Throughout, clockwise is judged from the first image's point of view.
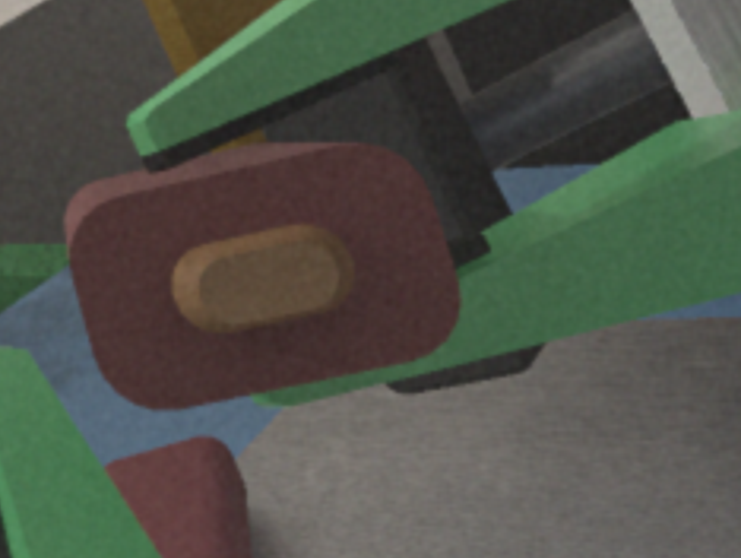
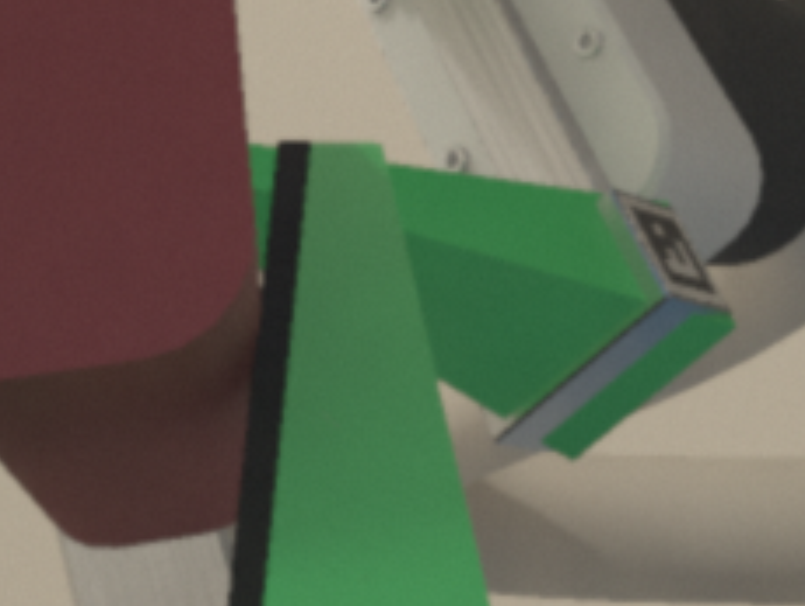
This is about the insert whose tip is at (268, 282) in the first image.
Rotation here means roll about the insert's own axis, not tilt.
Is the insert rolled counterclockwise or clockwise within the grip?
clockwise
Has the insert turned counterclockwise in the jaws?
no
